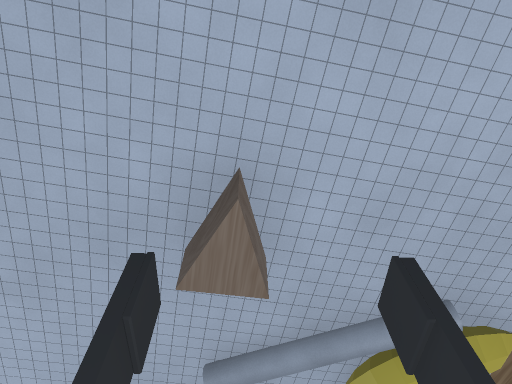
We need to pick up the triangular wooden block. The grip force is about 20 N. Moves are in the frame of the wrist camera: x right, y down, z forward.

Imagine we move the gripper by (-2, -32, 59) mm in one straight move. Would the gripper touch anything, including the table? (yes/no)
no
